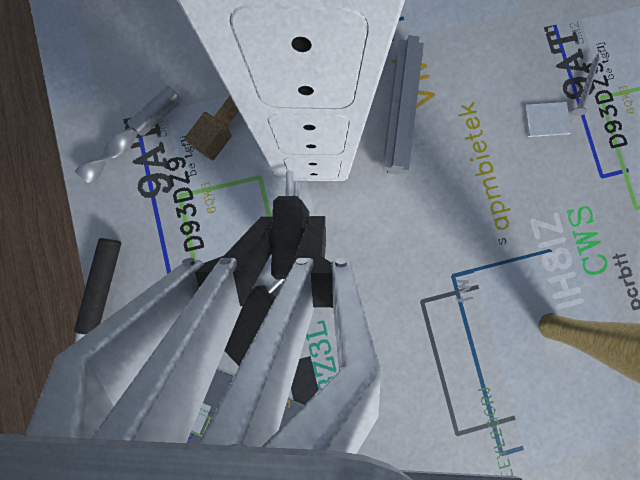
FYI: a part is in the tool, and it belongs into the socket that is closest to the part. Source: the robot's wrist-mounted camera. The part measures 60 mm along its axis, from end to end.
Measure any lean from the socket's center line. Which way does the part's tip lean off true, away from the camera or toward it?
Away

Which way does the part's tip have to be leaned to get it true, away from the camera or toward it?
Toward

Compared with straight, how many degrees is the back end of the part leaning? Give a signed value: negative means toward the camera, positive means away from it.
-2°

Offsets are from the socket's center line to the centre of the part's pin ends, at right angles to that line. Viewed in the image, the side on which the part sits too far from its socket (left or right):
Left

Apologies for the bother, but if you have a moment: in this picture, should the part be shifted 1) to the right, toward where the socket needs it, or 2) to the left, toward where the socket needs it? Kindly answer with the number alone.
1

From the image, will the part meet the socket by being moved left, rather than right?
No

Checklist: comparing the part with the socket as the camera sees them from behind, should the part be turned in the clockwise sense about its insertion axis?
Yes

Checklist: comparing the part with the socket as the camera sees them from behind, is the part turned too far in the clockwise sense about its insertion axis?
No
